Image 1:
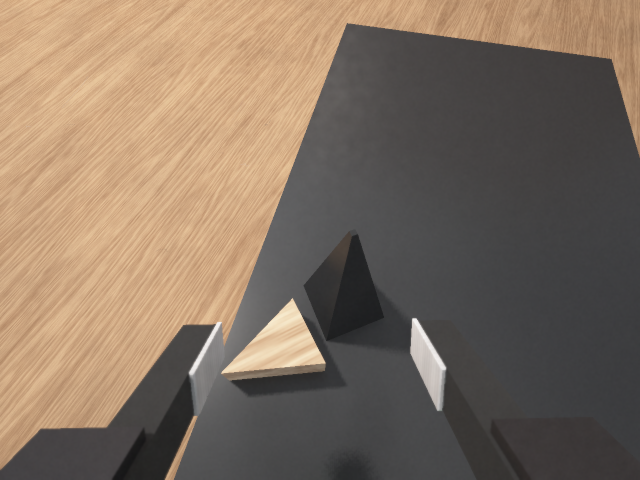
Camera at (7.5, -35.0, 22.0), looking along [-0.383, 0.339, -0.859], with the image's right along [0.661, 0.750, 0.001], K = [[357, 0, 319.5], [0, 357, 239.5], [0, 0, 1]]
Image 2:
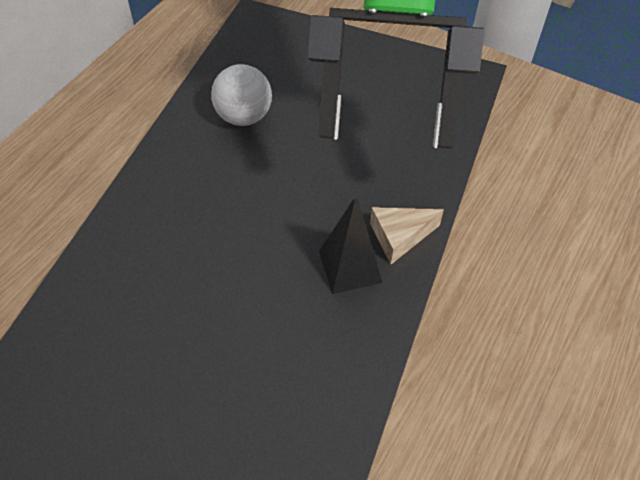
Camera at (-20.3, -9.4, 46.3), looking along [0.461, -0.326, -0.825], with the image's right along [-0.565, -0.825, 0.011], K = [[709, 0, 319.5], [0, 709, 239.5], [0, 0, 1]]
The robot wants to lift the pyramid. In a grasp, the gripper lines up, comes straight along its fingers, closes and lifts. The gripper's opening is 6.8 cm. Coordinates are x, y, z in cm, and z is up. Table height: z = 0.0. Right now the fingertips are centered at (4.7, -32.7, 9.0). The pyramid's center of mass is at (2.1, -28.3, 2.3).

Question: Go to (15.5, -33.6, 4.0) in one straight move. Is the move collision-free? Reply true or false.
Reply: false
